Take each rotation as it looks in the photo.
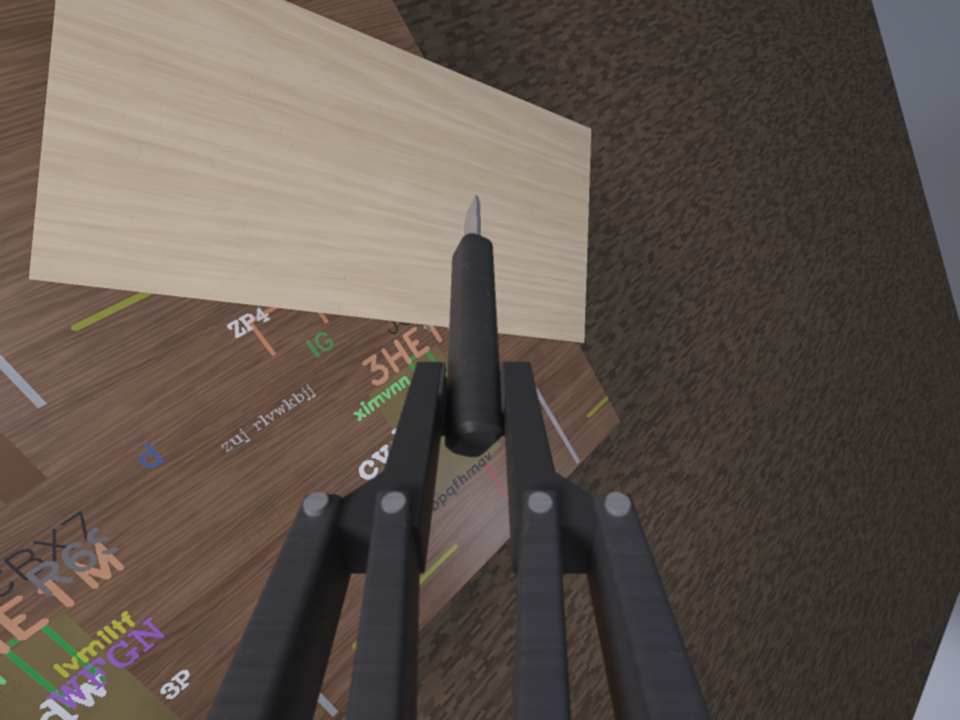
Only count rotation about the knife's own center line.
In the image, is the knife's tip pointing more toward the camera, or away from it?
away
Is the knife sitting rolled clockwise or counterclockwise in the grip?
clockwise
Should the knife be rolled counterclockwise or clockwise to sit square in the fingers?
counterclockwise
